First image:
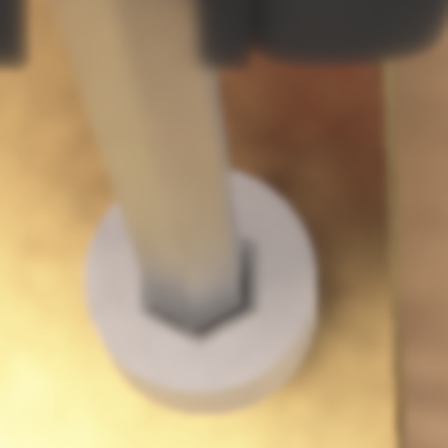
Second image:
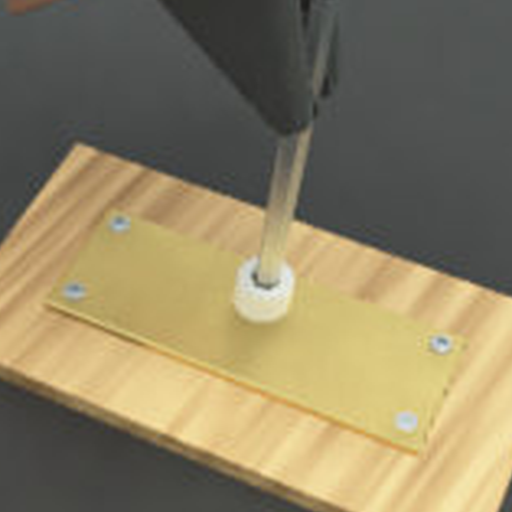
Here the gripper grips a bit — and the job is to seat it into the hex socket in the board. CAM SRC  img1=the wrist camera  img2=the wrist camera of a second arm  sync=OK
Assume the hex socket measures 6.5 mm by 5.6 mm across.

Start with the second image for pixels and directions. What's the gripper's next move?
It's lined up and straight, so guide it straight in.
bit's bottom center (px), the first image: [197, 281]
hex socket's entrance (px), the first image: [198, 278]
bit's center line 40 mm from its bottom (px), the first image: [145, 61]
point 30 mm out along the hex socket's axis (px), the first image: [164, 127]
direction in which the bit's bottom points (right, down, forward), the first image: [0.10, 0.21, 0.97]
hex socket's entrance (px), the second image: [265, 277]
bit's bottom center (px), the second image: [266, 277]
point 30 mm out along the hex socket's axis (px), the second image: [285, 182]
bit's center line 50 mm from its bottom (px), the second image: [301, 108]
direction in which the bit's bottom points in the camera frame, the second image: [0.02, 0.54, 0.84]
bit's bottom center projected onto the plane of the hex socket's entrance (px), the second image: [266, 278]
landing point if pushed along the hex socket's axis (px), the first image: [197, 281]
